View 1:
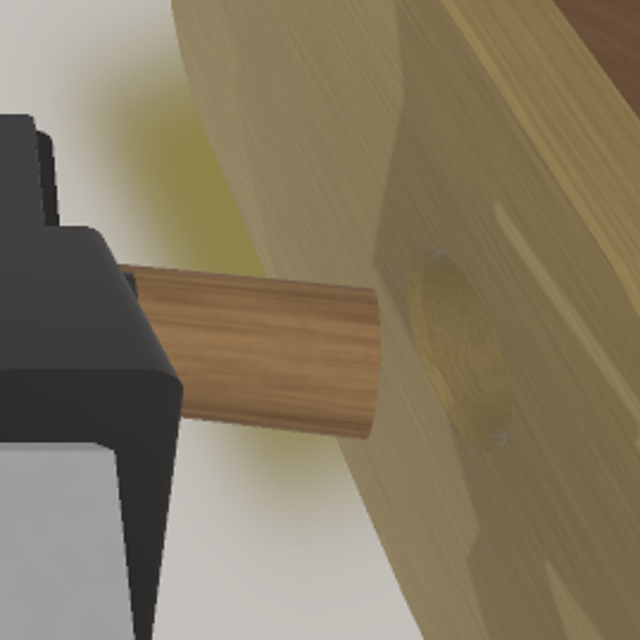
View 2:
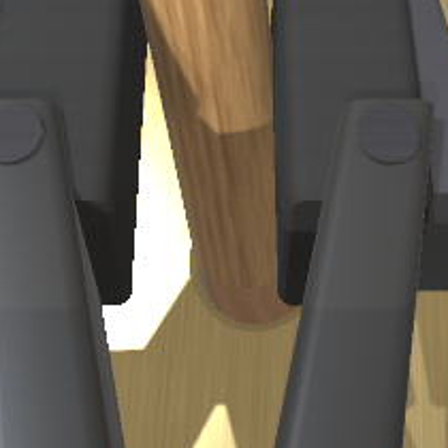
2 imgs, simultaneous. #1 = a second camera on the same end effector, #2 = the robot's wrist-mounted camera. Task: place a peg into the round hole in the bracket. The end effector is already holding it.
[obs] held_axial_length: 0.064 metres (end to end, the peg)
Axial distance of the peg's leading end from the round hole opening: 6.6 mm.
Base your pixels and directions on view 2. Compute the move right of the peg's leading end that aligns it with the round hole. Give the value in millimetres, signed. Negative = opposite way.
0.6
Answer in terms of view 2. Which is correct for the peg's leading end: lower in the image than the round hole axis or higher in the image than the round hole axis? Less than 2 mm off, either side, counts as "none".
none
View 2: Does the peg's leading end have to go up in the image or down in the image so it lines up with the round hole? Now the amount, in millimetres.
Down, 0.6 mm
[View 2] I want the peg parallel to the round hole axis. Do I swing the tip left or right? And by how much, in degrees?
Right, 2°
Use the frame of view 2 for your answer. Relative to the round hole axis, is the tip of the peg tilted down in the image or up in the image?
Down
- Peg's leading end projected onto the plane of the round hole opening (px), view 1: (449, 343)
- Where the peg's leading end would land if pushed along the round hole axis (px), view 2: (250, 253)
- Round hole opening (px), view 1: (454, 346)
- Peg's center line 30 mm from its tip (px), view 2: (214, 64)
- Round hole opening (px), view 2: (255, 258)
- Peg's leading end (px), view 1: (367, 363)
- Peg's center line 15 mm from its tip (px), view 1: (171, 342)
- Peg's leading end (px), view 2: (243, 241)
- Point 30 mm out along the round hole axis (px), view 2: (216, 197)
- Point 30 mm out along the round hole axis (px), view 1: (76, 438)
